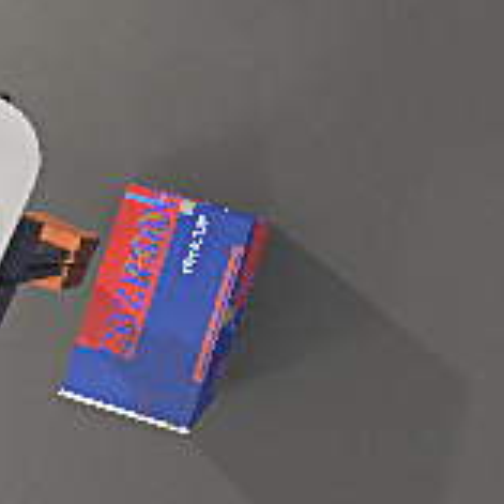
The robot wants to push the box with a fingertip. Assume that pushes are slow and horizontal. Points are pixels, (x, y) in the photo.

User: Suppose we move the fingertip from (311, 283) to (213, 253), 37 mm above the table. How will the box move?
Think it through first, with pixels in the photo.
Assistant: In the photo, it goes mostly left.
The center of mass is at (176, 298).
The push's line passes above the center of mass.
Pushing left, above the center of mass, turns it counterclockwise.
Answer: It slides, and turns counterclockwise by about 25° (seen from above).
